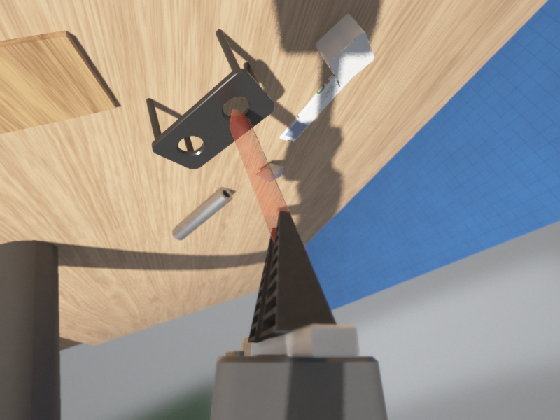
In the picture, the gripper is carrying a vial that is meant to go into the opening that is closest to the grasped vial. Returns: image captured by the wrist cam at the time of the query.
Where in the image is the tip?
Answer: (234, 110)
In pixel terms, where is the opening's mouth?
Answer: (236, 109)
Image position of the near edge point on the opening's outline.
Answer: (232, 99)
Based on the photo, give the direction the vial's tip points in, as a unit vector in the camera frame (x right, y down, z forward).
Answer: [-0.35, -0.85, 0.39]
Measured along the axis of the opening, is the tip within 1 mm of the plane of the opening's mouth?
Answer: yes
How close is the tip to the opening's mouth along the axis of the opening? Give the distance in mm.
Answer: 0 mm
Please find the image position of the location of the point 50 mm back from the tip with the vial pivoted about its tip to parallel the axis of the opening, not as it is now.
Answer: (260, 174)
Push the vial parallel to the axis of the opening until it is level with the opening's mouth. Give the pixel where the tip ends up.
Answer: (234, 110)
